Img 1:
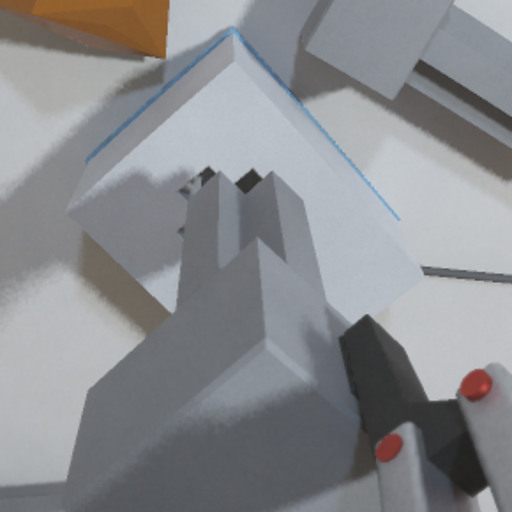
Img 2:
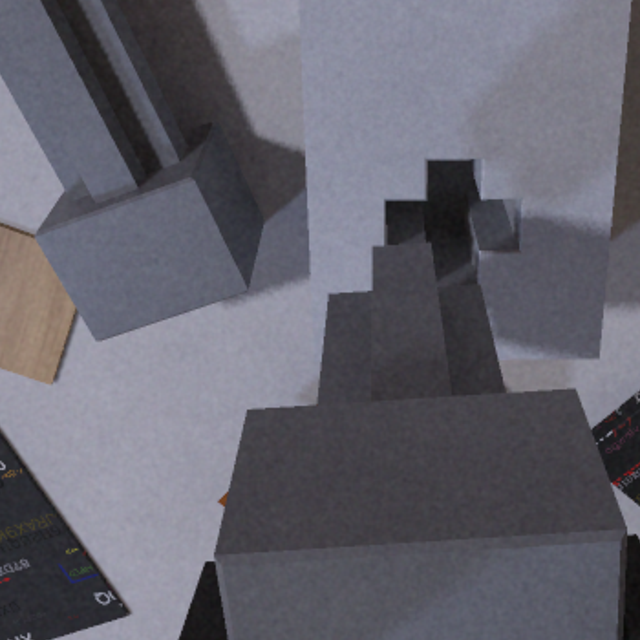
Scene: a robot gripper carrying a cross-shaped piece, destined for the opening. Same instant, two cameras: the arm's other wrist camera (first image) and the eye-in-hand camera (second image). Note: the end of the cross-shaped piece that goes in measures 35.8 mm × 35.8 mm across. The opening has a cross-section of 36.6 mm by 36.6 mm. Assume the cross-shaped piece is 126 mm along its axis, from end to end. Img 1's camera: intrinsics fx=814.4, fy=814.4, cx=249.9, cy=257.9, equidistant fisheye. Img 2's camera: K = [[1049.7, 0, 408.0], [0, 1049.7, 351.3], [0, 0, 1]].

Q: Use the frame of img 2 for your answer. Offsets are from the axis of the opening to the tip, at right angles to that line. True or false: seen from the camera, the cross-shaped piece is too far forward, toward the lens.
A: False
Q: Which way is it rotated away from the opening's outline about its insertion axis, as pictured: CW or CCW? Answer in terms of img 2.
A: CCW
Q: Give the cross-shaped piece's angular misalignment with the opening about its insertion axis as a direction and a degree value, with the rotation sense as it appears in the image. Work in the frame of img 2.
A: anticlockwise 3 deg
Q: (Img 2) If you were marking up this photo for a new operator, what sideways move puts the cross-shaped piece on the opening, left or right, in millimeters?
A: Right, 14.6 mm
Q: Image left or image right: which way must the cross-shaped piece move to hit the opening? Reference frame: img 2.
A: Image right
